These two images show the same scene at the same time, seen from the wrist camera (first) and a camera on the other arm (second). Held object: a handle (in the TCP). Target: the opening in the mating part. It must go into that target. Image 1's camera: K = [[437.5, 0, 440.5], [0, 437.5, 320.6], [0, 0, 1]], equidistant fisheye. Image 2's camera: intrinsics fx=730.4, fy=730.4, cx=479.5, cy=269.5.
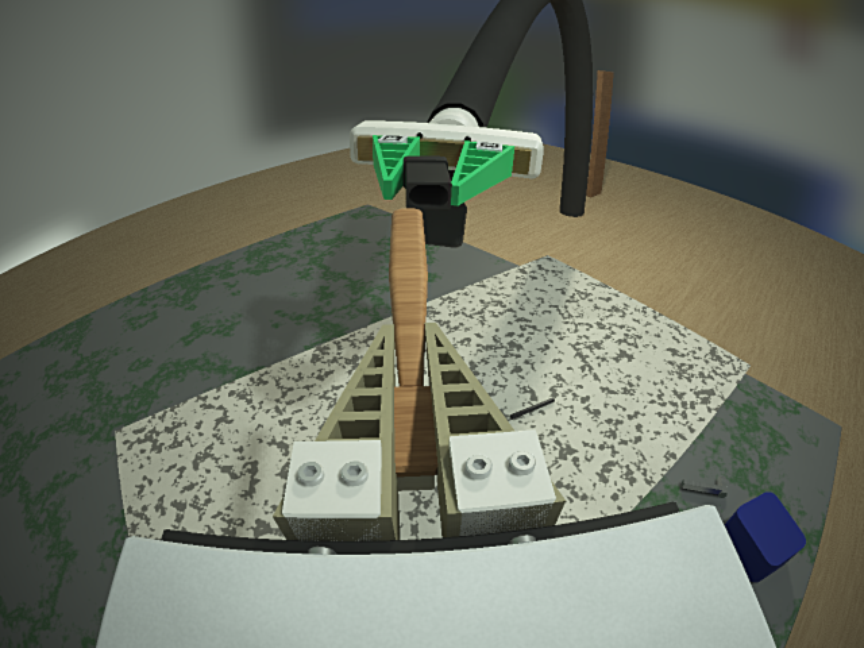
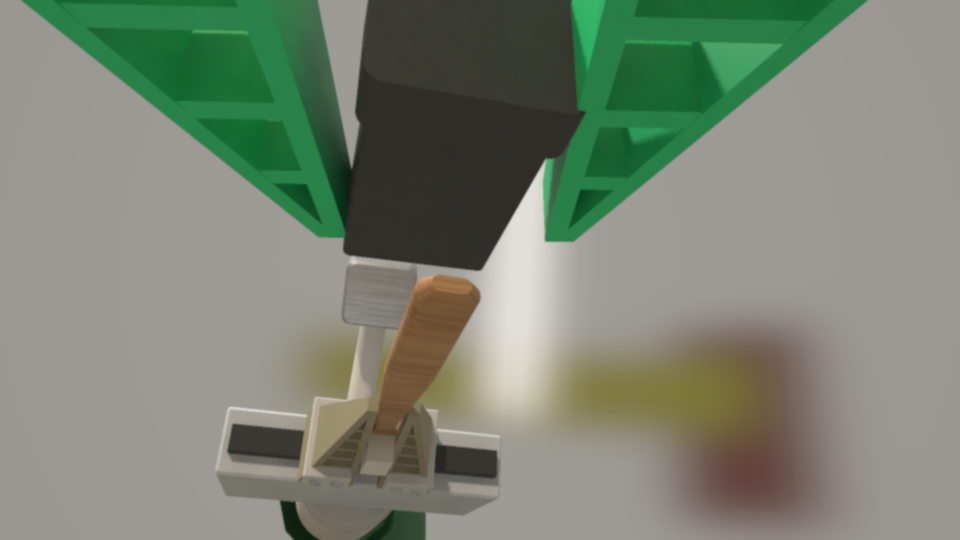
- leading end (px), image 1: [407, 212]
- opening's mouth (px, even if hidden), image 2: [416, 223]

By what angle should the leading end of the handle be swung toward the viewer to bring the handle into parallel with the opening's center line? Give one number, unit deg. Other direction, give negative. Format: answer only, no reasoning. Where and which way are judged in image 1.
-1

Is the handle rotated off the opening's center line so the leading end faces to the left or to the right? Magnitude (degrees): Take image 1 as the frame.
right, 1°

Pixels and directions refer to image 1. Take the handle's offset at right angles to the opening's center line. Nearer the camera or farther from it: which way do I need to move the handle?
Farther from it.

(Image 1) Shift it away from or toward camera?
Away
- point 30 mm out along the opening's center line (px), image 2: [391, 294]
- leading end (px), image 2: [452, 284]
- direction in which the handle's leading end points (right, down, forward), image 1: [-0.07, -0.62, 0.78]
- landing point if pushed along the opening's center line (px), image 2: [483, 223]
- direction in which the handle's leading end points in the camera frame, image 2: [0.24, -0.45, -0.86]
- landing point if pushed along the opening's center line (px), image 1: [406, 193]
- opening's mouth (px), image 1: [428, 196]

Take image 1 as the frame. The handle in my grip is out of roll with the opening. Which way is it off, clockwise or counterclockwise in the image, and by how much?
Counterclockwise, by 2°.

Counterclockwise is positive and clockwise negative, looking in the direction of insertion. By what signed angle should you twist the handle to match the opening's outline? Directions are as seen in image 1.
-2°
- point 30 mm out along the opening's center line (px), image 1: [432, 219]
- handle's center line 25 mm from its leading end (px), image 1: [407, 236]
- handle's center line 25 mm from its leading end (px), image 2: [430, 330]

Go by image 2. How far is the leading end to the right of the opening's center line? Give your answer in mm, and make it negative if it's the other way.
10.6

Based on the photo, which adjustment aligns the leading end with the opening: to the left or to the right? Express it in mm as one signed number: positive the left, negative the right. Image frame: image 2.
10.6
